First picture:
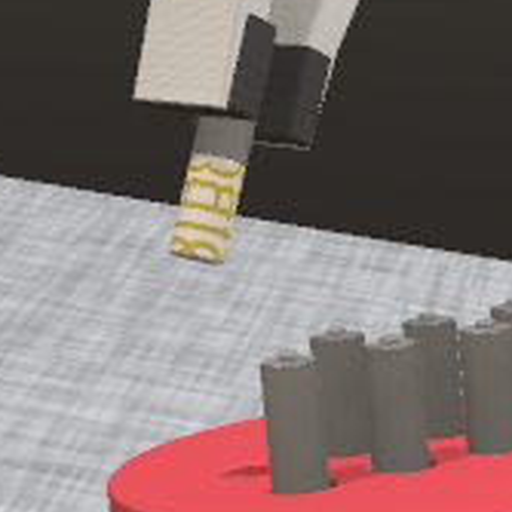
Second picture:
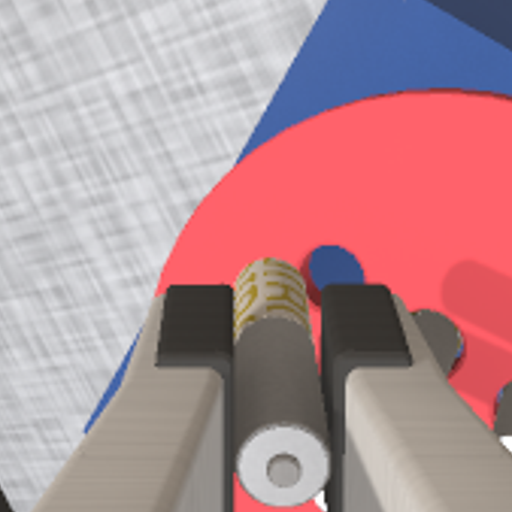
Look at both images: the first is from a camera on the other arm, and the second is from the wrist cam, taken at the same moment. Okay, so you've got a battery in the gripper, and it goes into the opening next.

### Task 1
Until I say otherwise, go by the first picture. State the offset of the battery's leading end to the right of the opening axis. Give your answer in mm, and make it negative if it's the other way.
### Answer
-6.5
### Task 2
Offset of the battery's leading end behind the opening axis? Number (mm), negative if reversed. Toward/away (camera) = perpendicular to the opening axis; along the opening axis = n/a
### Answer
5.8
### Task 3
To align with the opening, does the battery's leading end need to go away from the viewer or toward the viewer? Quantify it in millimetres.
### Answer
Toward, 5.8 mm
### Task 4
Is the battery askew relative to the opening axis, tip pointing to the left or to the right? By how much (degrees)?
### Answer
Left, 19°
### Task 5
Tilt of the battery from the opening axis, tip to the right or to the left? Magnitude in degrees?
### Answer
Left, 19°
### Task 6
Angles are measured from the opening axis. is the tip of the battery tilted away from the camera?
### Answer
no
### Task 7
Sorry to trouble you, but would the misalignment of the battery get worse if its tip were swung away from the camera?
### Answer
No
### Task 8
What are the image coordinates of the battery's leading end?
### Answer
(195, 259)
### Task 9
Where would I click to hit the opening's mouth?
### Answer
(251, 468)
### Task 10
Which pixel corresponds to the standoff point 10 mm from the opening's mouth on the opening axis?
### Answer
(246, 416)
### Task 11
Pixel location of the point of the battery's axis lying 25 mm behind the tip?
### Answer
(225, 130)
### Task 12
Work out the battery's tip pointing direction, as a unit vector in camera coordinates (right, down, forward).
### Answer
[-0.22, 0.97, -0.09]
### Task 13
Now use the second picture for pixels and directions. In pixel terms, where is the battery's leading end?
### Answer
(269, 290)
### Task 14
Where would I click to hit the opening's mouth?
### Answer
(330, 278)
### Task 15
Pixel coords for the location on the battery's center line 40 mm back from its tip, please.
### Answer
(282, 445)
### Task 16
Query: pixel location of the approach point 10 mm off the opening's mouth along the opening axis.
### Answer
(316, 293)
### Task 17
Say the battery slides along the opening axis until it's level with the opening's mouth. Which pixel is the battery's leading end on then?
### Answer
(335, 232)
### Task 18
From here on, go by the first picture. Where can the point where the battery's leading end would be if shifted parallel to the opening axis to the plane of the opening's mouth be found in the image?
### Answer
(216, 466)
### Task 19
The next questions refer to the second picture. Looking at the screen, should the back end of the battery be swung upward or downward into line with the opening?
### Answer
upward
